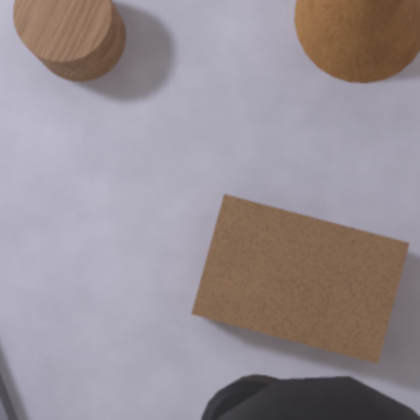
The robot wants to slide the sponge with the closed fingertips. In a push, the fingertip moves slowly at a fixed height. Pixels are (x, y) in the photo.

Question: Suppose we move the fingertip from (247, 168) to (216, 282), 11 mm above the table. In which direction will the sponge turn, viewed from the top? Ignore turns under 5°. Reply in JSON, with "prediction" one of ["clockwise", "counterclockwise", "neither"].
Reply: {"prediction": "counterclockwise"}
